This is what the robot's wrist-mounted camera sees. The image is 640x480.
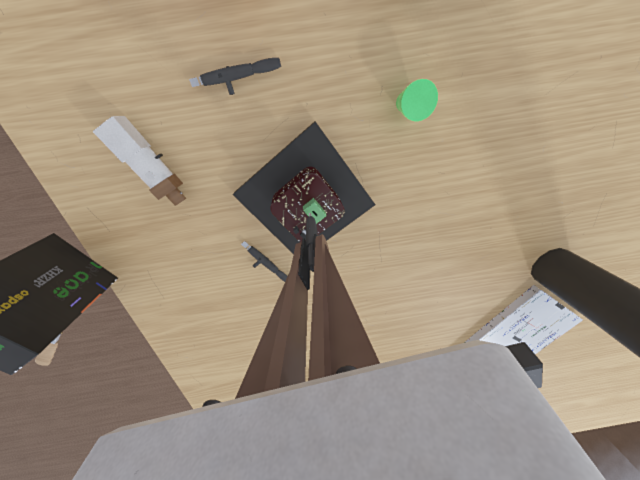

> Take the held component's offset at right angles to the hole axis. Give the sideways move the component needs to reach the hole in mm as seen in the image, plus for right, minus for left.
+3.1 mm
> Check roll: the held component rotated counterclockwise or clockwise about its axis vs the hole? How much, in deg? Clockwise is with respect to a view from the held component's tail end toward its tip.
Hard to tell from this view: probably between 35 deg clockwise and 3 deg counterclockwise. A closer look or another angle would help.
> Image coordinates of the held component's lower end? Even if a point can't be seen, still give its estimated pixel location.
(310, 215)
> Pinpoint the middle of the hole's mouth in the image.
(315, 213)
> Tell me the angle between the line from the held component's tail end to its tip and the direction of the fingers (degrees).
3
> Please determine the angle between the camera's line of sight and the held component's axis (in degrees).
24
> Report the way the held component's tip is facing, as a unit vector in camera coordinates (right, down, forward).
[-0.05, -0.48, 0.88]
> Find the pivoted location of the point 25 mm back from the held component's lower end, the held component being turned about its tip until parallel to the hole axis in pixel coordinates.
(313, 231)
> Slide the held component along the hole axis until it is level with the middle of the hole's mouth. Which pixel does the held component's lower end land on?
(310, 214)
